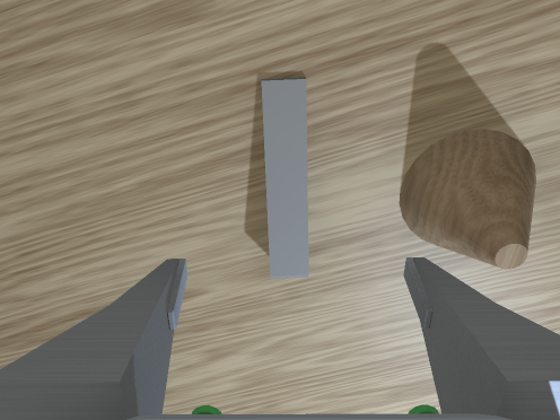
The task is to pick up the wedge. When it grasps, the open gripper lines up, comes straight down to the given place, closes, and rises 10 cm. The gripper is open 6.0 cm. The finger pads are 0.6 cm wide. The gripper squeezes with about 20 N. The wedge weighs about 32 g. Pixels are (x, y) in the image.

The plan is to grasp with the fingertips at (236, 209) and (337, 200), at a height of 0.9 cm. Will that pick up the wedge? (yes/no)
yes
